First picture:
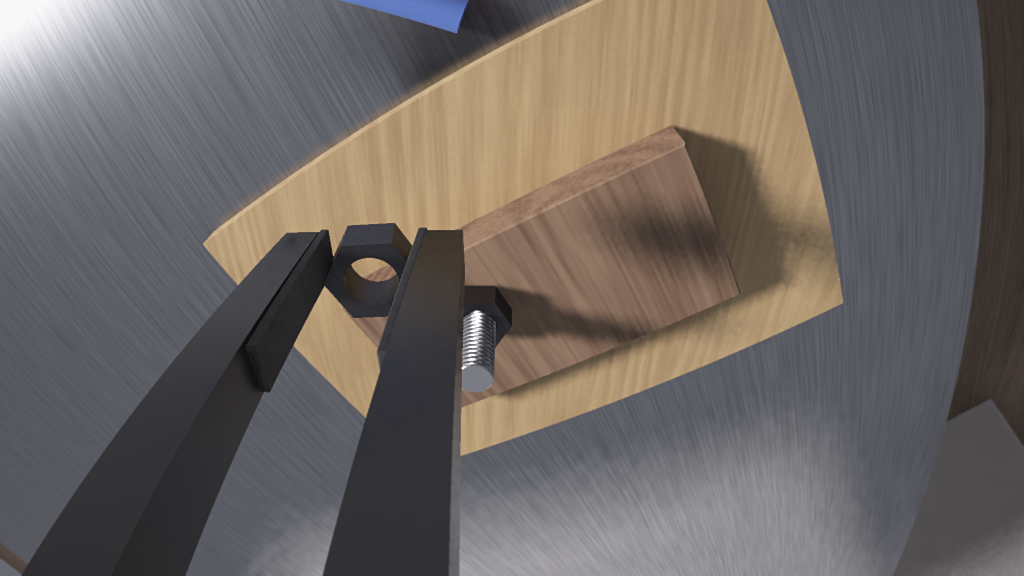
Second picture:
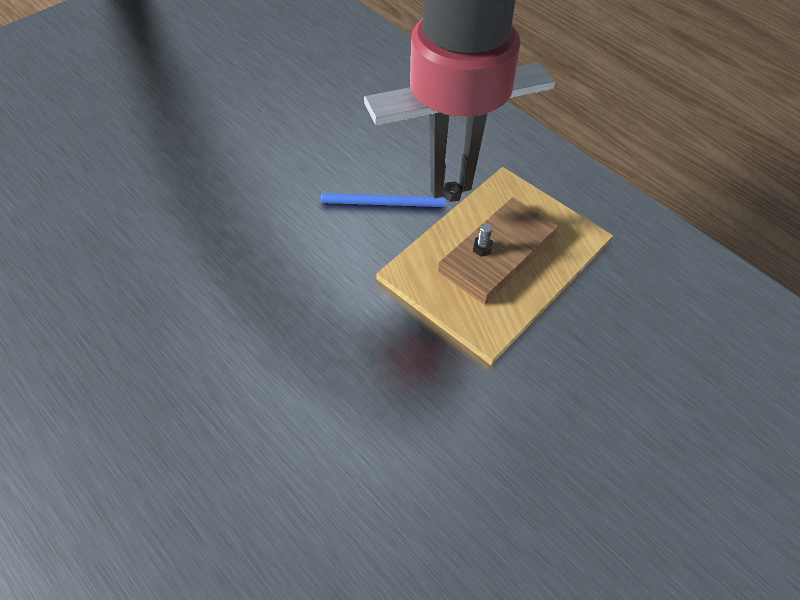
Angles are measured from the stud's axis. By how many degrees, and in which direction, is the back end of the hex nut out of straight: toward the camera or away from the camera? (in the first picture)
3°, toward the camera

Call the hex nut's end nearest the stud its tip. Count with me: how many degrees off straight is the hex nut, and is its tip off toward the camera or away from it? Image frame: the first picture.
3 degrees, away from the camera.

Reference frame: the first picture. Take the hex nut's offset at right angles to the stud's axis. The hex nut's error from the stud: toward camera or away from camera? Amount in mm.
Toward camera, 27 mm.

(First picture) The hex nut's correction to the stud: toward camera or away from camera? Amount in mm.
Away from camera, 27 mm.

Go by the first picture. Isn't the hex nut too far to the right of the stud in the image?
No

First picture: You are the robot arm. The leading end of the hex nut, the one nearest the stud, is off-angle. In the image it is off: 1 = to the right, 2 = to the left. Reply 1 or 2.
2

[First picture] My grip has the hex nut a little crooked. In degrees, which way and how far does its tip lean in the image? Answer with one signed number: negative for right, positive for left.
6°
